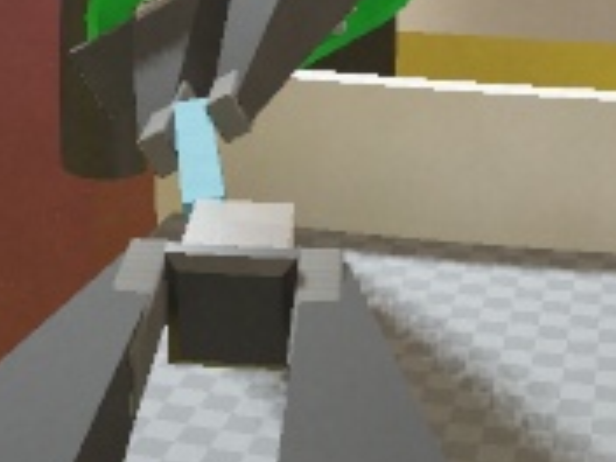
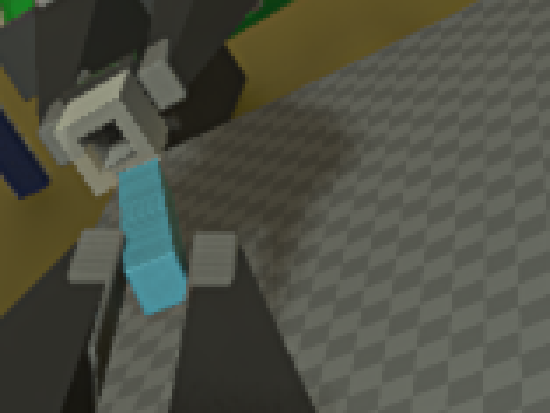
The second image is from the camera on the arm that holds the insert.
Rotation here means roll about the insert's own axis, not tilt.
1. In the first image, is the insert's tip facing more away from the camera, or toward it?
toward
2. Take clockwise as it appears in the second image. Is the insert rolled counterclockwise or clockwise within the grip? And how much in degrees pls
22° counterclockwise
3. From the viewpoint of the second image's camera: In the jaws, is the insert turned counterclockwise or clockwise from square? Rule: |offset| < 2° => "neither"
counterclockwise
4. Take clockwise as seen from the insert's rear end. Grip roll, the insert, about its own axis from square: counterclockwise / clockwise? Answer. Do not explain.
counterclockwise
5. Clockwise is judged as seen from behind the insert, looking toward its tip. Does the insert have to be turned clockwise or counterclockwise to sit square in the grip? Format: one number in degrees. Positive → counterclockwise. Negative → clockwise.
-22
